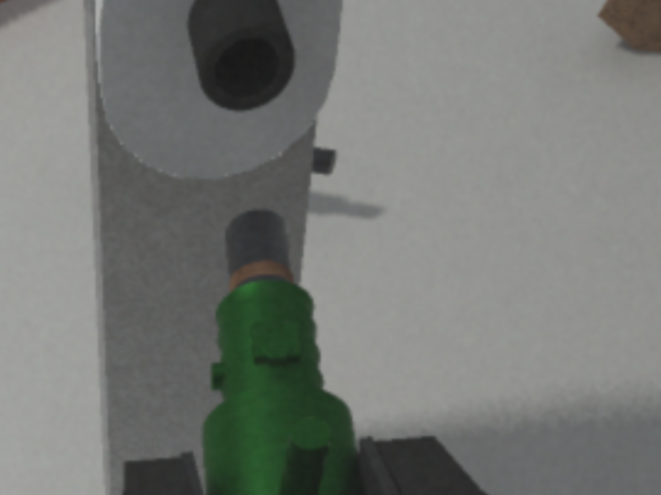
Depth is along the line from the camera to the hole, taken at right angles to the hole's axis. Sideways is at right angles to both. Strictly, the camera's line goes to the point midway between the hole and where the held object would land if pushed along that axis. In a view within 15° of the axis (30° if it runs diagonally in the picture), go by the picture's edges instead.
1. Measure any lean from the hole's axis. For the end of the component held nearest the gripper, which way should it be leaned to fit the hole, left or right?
right
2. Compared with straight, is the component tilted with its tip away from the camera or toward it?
It's tilted with its tip toward the camera.
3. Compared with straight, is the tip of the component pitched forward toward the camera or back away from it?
The tip is pitched forward toward the camera.
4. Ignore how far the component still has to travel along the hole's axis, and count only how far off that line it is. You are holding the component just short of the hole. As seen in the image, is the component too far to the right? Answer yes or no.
No
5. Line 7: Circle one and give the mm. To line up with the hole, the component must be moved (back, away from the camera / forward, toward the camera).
Forward, toward the camera, 7.4 mm
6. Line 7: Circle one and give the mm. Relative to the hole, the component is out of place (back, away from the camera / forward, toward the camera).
Back, away from the camera, 7.4 mm
